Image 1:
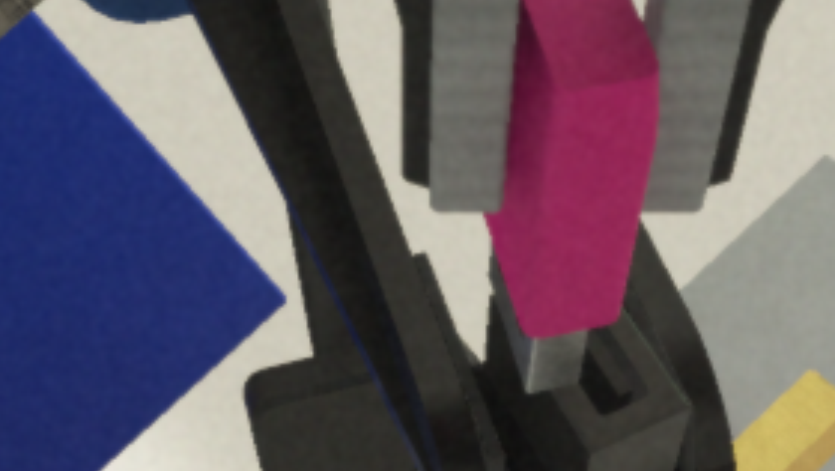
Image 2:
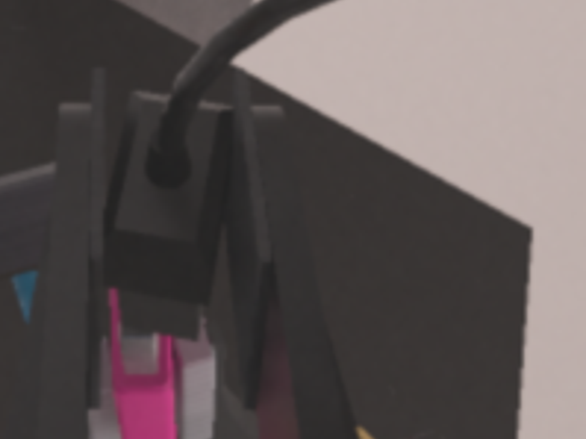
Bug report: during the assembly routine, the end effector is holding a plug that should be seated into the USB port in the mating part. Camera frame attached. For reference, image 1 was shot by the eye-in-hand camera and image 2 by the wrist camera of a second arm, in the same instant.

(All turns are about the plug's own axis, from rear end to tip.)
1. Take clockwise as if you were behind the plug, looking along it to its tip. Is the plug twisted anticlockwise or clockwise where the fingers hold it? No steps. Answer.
anticlockwise
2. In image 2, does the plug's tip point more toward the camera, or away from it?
toward
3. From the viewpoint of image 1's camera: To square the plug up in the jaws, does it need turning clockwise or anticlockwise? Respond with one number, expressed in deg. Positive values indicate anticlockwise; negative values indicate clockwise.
-14
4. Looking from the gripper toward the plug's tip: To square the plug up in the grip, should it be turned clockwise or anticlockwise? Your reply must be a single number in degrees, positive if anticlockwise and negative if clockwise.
-14
